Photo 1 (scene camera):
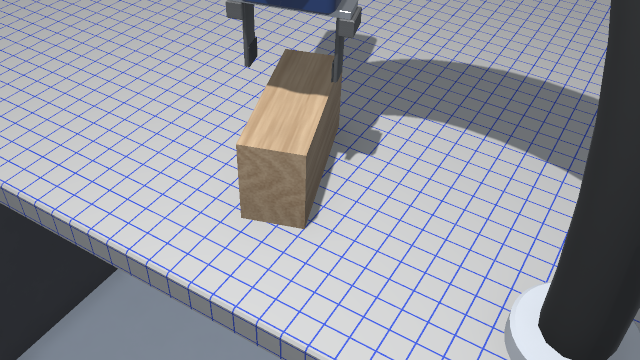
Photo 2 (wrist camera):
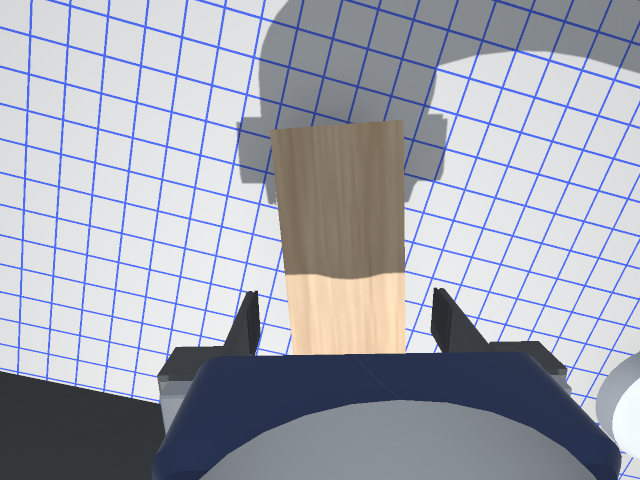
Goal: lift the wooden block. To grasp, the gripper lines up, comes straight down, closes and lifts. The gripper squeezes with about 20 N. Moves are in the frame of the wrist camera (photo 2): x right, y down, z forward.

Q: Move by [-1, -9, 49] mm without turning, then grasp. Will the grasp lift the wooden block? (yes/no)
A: yes

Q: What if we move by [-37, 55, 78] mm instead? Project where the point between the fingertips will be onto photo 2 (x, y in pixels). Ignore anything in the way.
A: [275, 377]

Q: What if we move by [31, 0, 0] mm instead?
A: [423, 311]

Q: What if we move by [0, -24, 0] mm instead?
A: [345, 249]

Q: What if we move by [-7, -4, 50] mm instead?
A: [326, 285]

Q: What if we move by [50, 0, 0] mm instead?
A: [473, 311]

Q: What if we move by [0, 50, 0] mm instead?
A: [345, 437]

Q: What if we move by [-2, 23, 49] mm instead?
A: [335, 337]

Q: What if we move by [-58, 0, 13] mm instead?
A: [208, 305]
